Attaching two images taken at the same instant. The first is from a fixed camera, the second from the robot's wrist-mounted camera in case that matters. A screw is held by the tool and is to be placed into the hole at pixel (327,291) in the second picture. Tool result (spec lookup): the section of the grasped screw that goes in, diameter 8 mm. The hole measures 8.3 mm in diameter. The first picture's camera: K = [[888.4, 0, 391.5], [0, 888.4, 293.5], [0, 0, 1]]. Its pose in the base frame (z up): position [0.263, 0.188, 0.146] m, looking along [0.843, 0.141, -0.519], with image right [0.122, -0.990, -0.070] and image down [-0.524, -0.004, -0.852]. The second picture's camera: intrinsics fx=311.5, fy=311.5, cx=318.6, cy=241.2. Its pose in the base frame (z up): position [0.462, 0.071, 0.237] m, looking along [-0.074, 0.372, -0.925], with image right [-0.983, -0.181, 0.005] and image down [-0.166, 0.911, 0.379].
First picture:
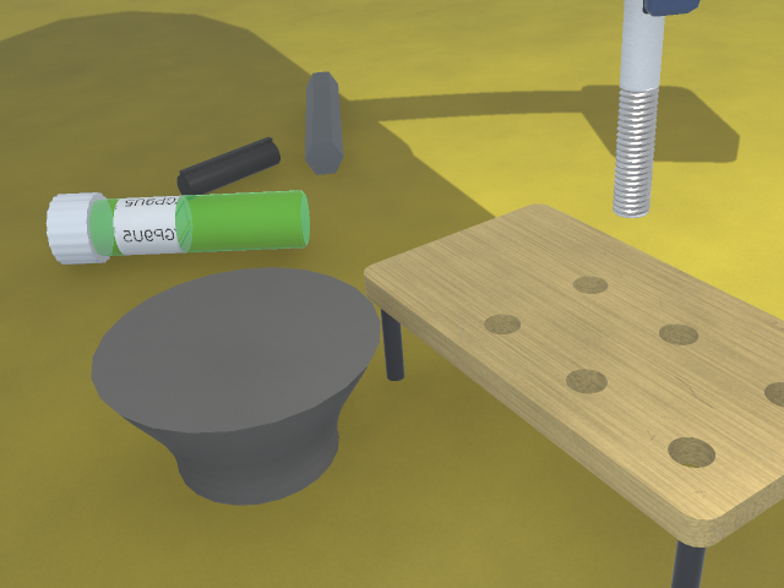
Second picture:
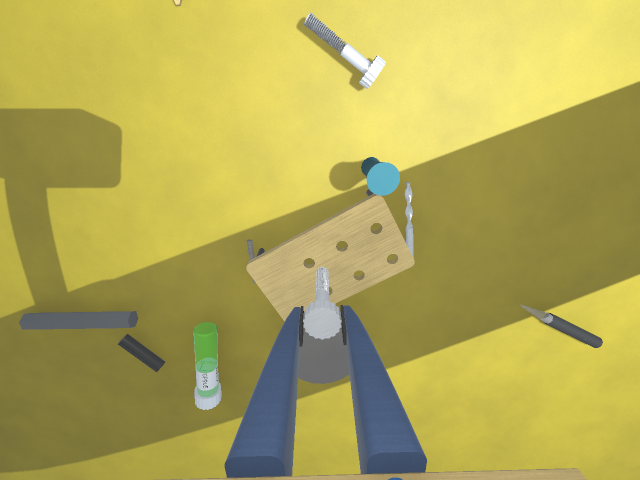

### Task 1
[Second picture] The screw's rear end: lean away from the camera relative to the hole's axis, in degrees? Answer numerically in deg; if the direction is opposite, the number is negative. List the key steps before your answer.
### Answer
Tip at [322, 271]
50 mm back along its center line: [322, 318]
If it were straight, that would be at [324, 318]
The difference has a component of 0.2 px further from the camera
At about 1.65 px/mm, that's 0.2 / 1.65 = 0.1 mm
Its rear end leans asin(0.1 / 50) = 0° that way
=> 0
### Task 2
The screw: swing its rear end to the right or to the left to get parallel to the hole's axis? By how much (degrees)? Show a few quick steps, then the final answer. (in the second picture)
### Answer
Tip at [322, 271]
50 mm back along its center line: [322, 318]
If it were straight, that would be at [324, 318]
The difference has a component of 1.8 px to the left
At about 1.99 px/mm, that's 1.8 / 1.99 = 0.9 mm
Its rear end leans asin(0.9 / 50) = 1° that way, so its tip points to the right
=> Right, 1°
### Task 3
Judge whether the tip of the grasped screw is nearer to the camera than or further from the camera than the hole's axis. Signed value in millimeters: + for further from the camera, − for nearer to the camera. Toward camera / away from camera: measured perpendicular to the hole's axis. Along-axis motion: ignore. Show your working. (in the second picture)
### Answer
The second picture: tip at [322, 271], hole at [327, 291]
The first picture: tip at [630, 211], hole at [502, 324]
Let g be the gap along the axis, d the offset away from the second picture's camera, and s the offset to the right in the second picture
s ≈ -2.6 mm
In the second picture it looks -12.5 mm out along the axis: 0.52 g + 0.85 d + 0.01 s = -12.5
In the first picture it looks 24.5 mm out along the axis: 0.83 g - 0.11 d - 0.54 s = 24.5
Solving: g = 23.9 mm, d = -29.3 mm
=> -29.3
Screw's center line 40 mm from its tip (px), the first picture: [643, 24]
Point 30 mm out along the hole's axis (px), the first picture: [501, 204]
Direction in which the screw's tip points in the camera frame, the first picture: [0.07, 0.86, 0.50]
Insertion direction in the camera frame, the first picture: [0.07, 0.85, 0.52]
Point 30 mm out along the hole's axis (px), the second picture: [328, 314]
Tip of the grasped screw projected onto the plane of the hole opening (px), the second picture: [322, 256]
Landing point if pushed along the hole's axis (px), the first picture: [623, 303]
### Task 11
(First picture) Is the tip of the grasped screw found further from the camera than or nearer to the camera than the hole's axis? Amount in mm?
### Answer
Further, 10.8 mm
